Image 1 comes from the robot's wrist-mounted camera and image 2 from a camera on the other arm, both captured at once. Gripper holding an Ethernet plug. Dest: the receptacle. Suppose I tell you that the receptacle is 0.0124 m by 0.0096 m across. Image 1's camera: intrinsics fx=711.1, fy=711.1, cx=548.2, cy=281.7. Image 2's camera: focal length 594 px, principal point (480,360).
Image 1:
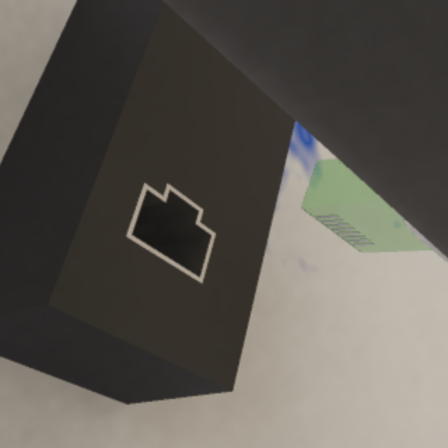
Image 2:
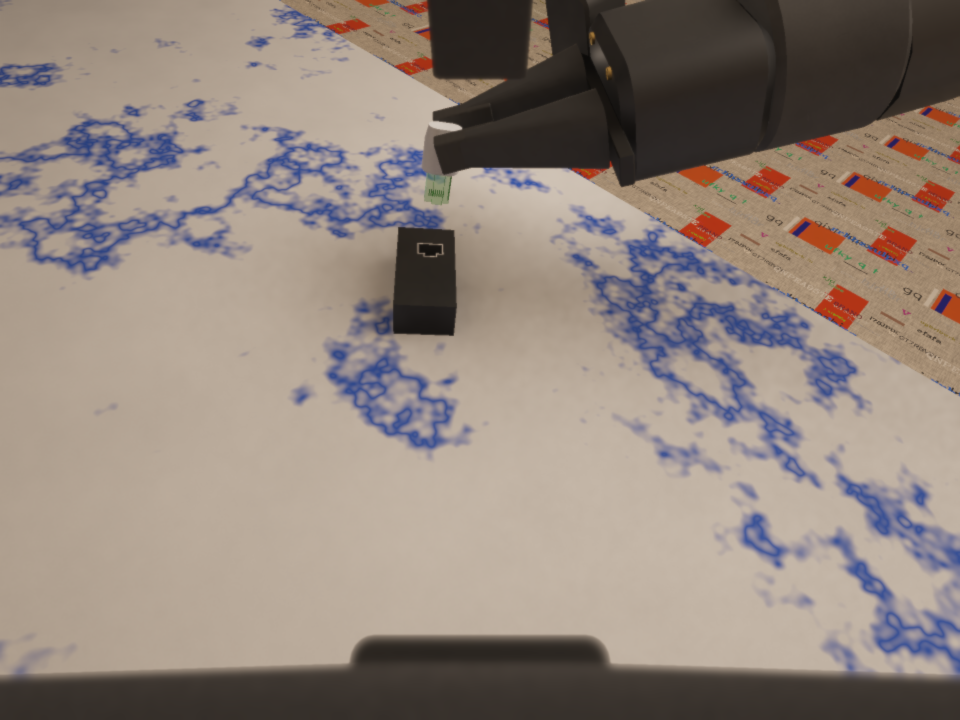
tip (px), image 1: (338,208)
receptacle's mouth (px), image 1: (174,235)
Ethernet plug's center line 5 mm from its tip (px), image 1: (370,206)
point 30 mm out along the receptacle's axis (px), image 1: (359,196)
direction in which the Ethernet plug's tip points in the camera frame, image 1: [-0.90, 0.01, 0.43]
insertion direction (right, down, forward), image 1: [-0.95, 0.15, 0.29]
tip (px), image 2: (436,200)
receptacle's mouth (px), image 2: (430,248)
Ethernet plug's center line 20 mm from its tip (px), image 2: (441,160)
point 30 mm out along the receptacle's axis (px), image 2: (432,200)
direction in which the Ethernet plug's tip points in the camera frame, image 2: [-0.17, 0.77, 0.61]
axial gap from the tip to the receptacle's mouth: 28.4 mm
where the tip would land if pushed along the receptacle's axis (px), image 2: (433,245)
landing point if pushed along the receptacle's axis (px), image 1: (160,244)
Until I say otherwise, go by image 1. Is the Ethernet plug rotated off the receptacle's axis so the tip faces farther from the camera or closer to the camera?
farther
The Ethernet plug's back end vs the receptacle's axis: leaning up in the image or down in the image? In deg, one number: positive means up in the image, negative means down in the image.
-5.6
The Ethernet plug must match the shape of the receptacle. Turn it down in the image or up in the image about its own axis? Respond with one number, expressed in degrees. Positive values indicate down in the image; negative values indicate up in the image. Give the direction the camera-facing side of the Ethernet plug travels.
-1.7
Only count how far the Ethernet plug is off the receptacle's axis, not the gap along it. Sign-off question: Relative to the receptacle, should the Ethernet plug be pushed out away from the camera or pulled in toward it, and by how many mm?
Out away from the camera, 2.9 mm
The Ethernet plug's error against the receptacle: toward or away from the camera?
Toward
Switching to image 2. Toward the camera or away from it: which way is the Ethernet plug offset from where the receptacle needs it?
Away
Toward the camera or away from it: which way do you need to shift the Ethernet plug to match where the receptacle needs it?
Toward
